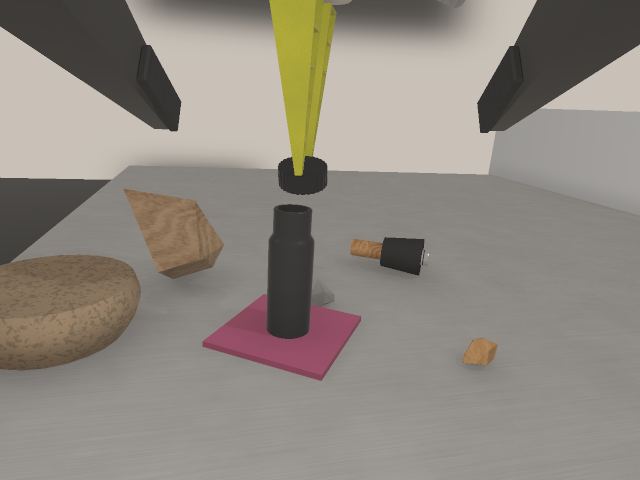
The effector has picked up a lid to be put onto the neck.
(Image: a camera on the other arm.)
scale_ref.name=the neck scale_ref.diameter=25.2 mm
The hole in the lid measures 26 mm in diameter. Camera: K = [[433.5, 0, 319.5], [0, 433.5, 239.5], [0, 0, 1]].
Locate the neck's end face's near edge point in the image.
(292, 212)
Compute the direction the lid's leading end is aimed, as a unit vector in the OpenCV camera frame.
[-0.01, 0.82, 0.57]
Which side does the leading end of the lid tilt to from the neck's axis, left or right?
Right
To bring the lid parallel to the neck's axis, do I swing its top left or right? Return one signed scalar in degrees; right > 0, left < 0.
+3
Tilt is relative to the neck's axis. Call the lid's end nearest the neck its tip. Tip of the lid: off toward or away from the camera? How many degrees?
Away, 18°
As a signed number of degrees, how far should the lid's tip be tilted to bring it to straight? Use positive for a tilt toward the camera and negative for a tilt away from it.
+18°
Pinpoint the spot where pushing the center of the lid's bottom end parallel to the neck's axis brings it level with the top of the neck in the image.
(301, 208)
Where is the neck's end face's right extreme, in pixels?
(311, 209)
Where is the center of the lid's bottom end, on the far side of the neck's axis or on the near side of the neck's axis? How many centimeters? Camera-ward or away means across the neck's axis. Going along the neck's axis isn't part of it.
Can't tell exactly from this view: somewhere between 0.60 cm to the near side and 0.70 cm to the far side. I'd look again from closer, or from another side.
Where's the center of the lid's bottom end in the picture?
(302, 183)
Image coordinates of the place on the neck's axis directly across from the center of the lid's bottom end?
(294, 182)
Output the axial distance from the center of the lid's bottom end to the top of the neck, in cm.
1.68 cm
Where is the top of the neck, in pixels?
(293, 208)
